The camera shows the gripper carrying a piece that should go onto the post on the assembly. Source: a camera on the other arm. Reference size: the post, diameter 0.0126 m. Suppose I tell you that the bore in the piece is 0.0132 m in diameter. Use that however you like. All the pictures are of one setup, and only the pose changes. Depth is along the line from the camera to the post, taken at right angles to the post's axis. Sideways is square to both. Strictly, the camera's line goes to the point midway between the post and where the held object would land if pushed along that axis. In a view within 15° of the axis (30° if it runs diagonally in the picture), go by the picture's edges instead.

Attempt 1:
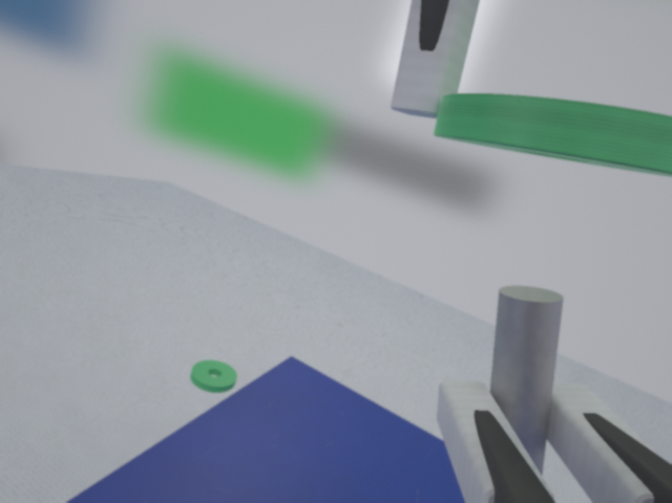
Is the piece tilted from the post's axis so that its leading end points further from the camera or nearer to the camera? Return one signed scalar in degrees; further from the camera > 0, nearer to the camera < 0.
2
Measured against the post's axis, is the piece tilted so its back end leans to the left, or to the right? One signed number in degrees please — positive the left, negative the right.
-11
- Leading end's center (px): [549, 155]
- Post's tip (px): [530, 293]

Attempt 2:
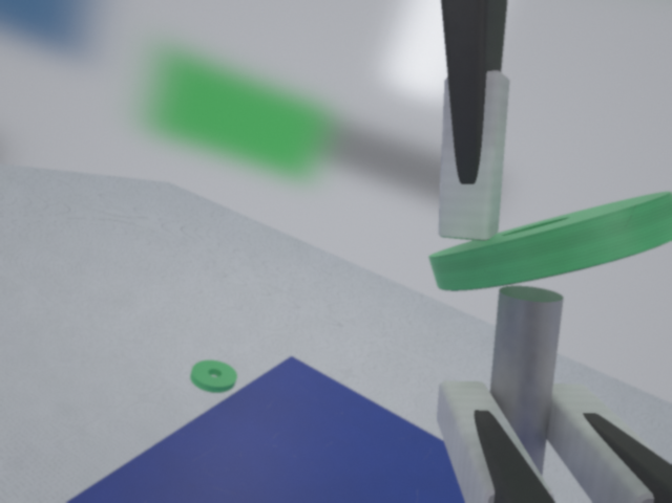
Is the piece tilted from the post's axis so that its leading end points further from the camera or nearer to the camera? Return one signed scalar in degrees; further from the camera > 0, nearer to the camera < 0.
-3
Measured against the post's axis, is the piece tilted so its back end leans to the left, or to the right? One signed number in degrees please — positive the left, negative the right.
21
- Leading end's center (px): [544, 260]
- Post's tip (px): [530, 293]

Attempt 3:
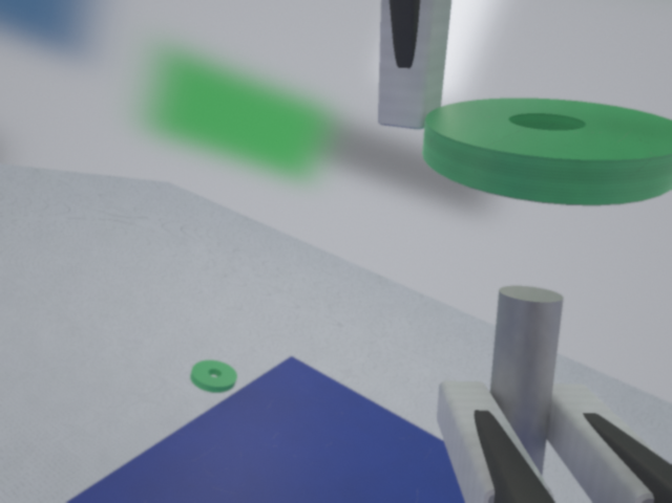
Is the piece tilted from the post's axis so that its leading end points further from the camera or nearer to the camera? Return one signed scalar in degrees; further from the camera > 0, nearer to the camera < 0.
20
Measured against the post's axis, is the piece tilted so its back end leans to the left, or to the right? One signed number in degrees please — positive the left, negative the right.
-7
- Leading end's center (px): [537, 158]
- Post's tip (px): [530, 293]
